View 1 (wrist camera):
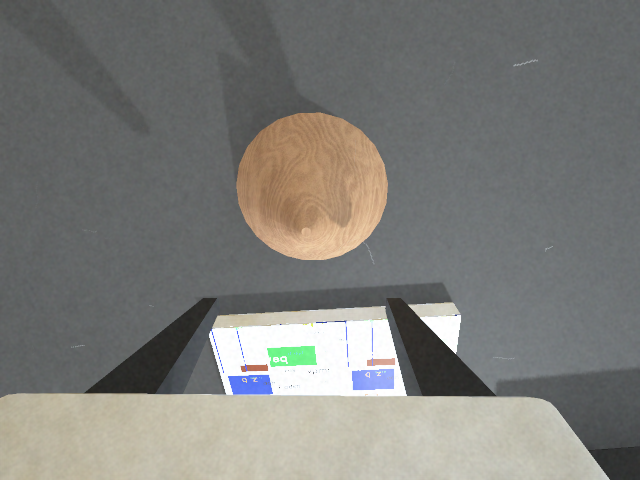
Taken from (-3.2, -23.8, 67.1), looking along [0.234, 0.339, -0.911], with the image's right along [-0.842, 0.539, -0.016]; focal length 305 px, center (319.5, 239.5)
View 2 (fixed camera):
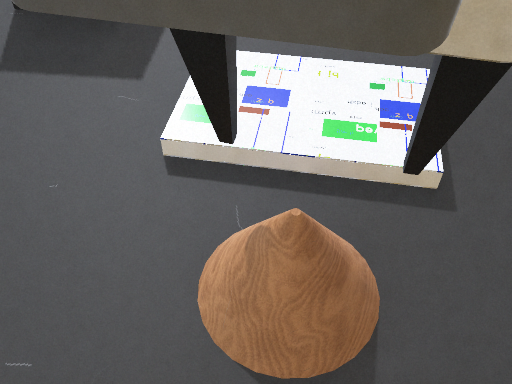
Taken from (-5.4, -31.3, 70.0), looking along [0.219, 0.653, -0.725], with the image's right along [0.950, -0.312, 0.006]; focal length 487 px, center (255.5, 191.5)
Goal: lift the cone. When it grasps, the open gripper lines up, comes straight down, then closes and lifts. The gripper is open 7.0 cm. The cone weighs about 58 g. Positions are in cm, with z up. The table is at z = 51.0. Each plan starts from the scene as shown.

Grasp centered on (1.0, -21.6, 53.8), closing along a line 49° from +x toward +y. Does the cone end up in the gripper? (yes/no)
no

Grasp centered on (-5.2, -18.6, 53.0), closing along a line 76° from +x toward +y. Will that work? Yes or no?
No
